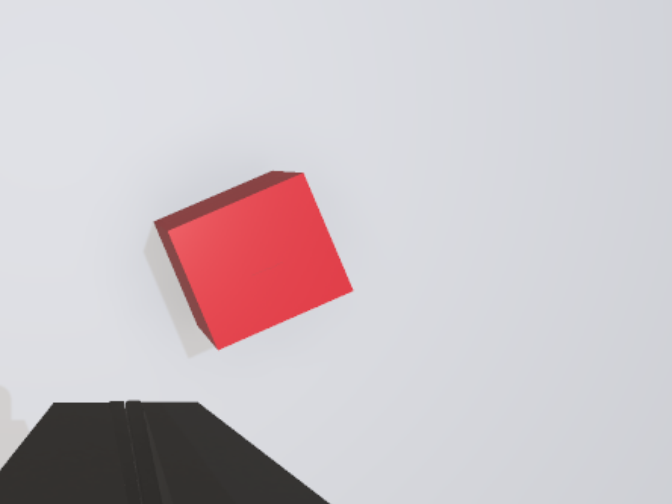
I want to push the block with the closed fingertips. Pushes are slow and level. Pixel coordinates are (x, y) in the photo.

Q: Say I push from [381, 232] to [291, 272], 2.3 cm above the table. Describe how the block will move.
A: It slides, and turns clockwise by about 30° (seen from above).
